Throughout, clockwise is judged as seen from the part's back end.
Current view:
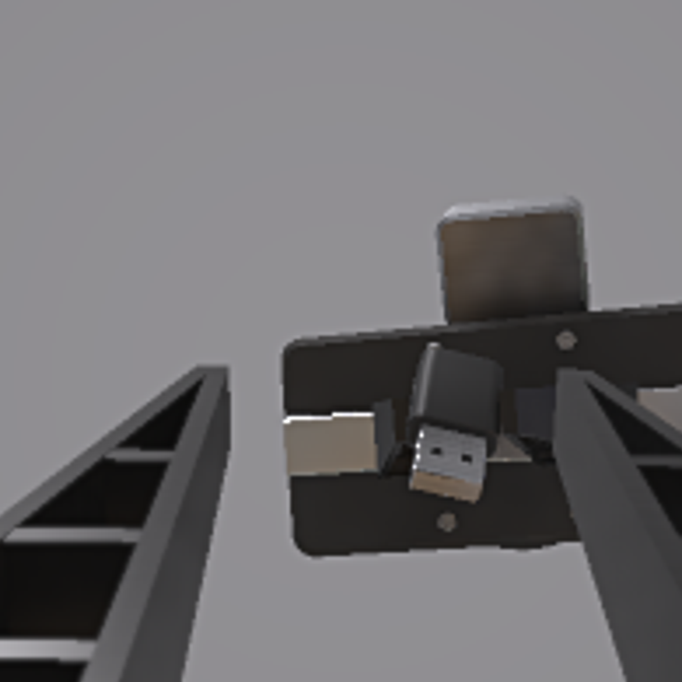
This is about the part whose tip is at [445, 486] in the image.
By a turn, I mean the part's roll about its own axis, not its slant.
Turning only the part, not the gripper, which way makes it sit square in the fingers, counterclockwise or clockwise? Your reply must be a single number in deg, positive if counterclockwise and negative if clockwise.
-21
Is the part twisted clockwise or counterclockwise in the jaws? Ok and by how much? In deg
Counterclockwise, 21 deg
